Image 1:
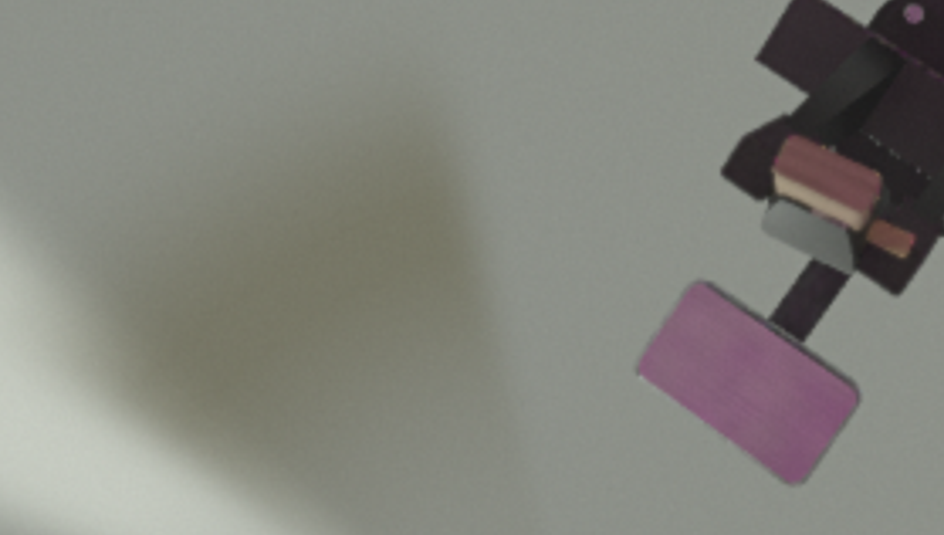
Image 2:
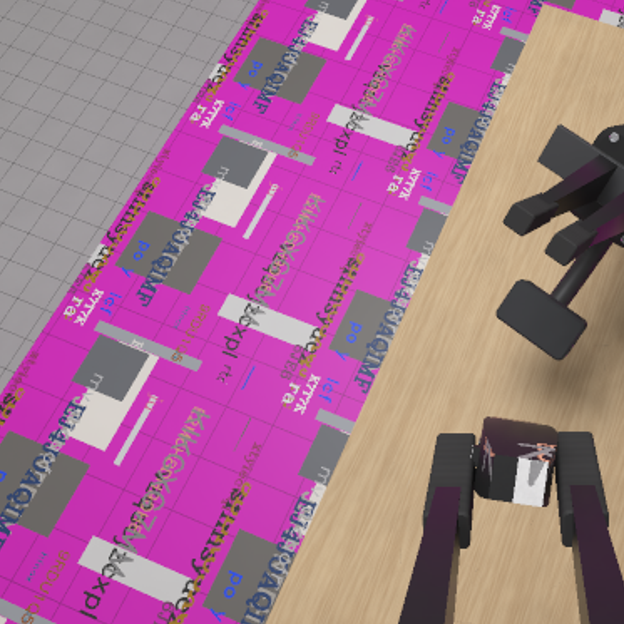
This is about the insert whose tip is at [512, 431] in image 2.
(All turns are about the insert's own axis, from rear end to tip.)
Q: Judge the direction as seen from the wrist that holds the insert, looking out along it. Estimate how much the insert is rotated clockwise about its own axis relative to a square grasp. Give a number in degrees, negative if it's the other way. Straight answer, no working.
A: 9
